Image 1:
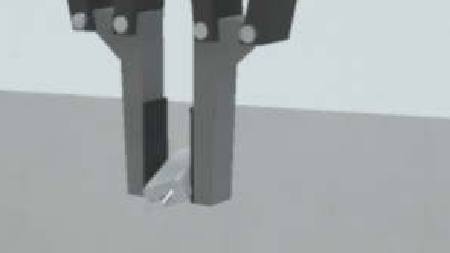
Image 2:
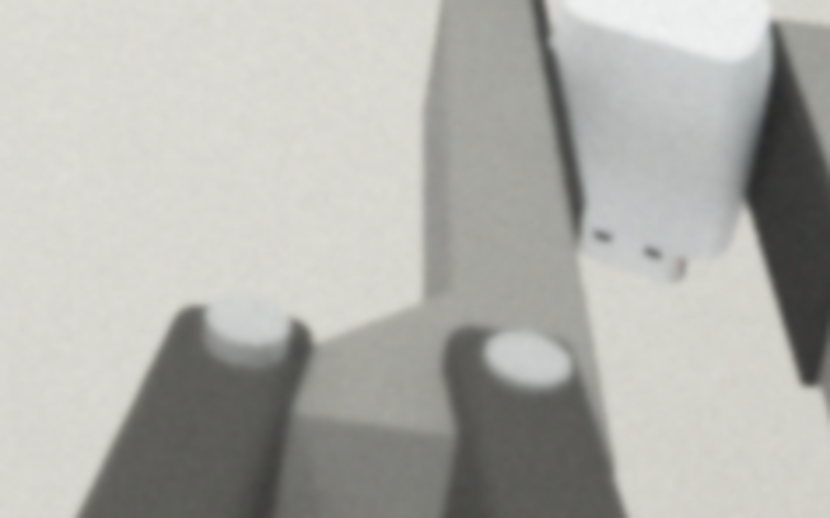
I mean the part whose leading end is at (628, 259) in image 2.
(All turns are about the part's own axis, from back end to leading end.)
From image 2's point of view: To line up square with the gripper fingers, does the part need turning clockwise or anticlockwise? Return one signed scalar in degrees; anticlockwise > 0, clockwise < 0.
19

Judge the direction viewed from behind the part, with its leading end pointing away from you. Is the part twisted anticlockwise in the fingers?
no

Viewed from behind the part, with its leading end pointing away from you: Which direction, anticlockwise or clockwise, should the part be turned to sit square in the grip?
anticlockwise

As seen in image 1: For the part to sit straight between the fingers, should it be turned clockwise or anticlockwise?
clockwise
